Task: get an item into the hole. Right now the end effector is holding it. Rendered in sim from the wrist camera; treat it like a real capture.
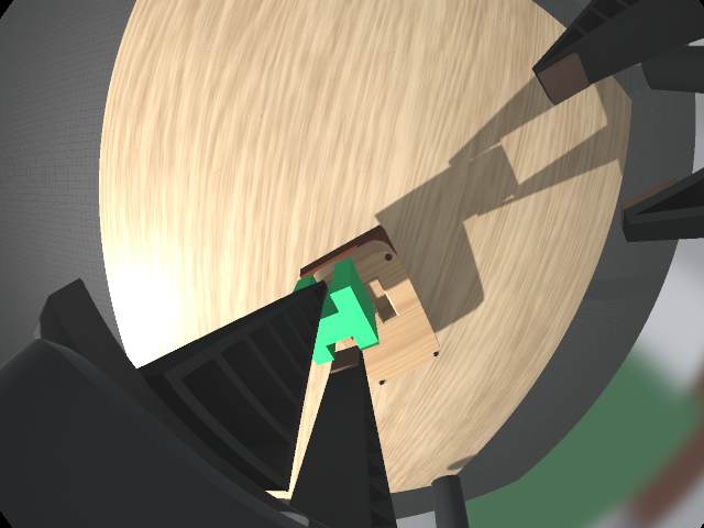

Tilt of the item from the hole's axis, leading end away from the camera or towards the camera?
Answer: away

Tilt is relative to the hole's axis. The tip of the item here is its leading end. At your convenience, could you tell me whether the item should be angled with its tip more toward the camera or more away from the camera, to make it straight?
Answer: Toward

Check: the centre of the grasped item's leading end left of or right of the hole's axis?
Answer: left

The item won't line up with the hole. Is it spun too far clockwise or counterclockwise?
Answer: It's spun 4° too far clockwise.

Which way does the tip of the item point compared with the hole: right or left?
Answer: Right

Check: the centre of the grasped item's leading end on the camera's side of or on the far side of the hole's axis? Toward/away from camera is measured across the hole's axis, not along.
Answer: camera's side

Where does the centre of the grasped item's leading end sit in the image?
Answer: (336, 293)

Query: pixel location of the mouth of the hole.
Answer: (364, 310)

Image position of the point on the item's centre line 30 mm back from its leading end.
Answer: (332, 322)

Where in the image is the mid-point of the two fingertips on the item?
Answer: (331, 322)

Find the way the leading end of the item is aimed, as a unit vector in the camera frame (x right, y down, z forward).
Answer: [-0.02, -0.34, 0.94]

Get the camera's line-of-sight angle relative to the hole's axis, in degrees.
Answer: 35°

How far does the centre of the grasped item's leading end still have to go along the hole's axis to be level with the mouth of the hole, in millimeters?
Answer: 4.6 mm
